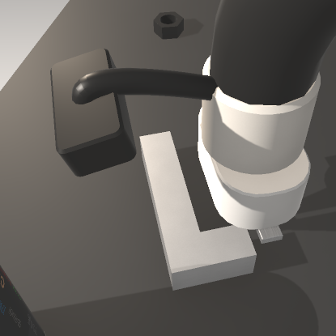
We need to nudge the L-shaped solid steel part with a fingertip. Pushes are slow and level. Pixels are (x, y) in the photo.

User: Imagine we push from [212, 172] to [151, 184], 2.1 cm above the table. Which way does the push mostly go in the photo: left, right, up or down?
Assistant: left

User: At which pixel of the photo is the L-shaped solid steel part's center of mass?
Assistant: [181, 212]

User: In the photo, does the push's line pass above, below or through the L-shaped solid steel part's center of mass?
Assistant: Above it

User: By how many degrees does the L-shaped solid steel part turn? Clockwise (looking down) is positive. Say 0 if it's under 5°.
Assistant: -25
